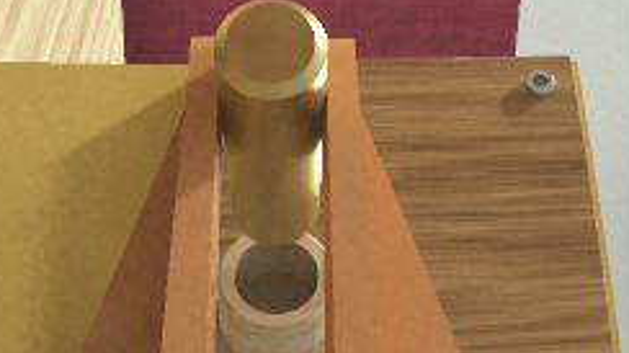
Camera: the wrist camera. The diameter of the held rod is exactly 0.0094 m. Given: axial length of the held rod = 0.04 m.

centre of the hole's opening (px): x=276, y=275
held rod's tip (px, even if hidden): x=275, y=207
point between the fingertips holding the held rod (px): x=272, y=50
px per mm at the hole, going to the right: 8.8
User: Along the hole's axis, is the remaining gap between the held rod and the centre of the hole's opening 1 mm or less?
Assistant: no
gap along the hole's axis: 11.0 mm
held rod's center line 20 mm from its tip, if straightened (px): x=277, y=108
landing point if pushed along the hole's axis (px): x=274, y=252
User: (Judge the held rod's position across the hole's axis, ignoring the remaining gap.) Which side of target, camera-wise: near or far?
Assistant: Far.
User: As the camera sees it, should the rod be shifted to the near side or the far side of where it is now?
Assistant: the near side
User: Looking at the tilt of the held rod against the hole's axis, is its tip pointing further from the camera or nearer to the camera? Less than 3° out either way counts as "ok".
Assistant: further
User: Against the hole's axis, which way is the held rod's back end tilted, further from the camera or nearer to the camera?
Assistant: nearer
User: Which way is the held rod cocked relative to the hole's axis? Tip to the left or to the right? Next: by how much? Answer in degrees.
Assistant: 0.9° right
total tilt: 9.3°
